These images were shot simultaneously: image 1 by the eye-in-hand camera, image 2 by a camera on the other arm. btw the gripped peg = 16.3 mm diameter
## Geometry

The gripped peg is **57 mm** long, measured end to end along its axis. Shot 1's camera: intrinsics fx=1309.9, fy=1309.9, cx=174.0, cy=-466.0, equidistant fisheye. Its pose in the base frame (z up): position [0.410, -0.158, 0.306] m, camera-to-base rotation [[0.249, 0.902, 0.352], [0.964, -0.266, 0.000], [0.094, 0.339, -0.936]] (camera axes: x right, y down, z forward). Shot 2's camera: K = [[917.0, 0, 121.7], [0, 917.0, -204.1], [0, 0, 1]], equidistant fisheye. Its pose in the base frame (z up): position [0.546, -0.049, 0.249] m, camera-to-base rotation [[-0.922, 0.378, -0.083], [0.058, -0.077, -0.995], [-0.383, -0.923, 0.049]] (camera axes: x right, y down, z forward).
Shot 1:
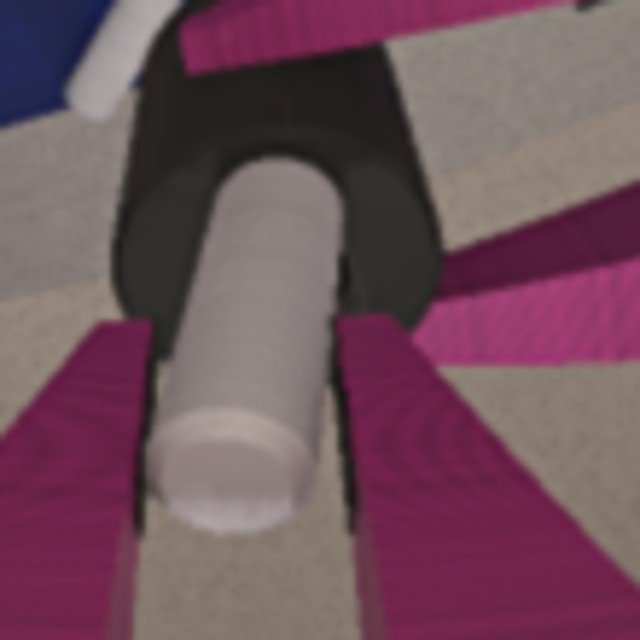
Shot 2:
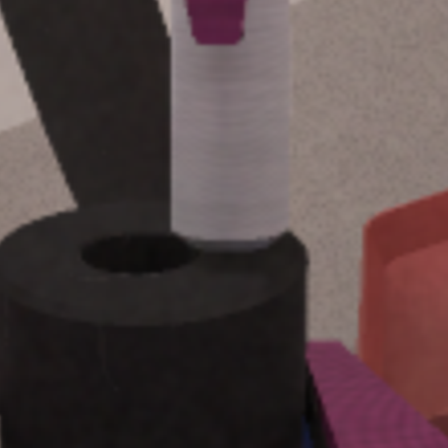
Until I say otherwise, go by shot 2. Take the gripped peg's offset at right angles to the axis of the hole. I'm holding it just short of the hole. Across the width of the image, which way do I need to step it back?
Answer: To the left.
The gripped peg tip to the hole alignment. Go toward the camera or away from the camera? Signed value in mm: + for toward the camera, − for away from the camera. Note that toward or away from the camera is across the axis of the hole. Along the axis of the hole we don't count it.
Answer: -0.8
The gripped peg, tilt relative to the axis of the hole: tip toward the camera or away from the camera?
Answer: Toward
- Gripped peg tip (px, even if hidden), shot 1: [279, 206]
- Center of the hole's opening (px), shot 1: [285, 278]
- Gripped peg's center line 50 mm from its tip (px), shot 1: [235, 440]
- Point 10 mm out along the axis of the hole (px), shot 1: [288, 318]
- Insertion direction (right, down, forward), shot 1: [0.04, 0.00, 1.00]
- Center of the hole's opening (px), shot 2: [139, 250]
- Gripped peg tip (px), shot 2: [229, 240]
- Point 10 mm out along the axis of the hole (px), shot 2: [137, 184]
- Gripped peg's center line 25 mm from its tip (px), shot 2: [231, 65]
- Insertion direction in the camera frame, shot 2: [0.03, 0.99, -0.12]
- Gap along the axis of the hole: 1.5 mm
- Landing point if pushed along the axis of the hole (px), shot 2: [229, 249]
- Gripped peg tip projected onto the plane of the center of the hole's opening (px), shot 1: [279, 201]
